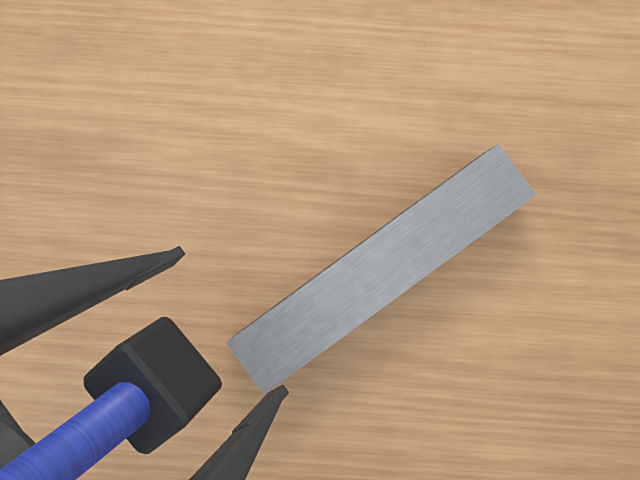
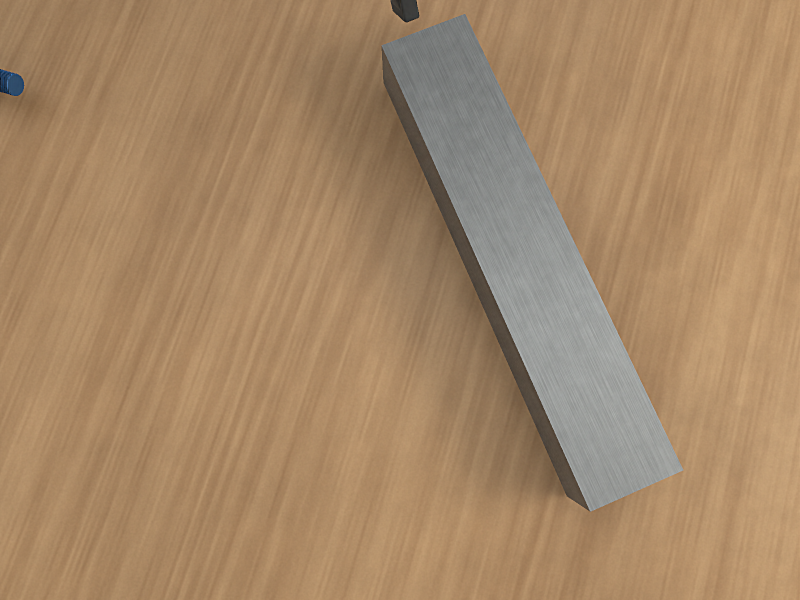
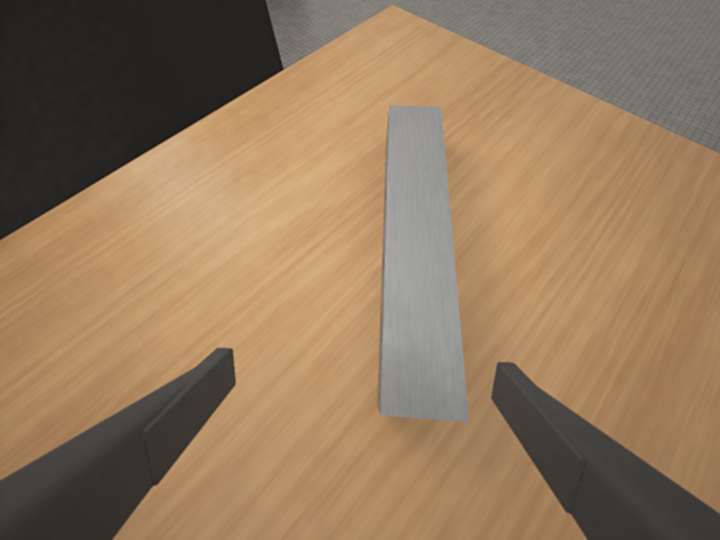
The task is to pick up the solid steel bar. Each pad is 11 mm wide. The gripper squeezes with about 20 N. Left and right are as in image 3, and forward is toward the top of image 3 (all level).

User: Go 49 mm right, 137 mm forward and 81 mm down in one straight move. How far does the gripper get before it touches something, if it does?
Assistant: About 133 mm
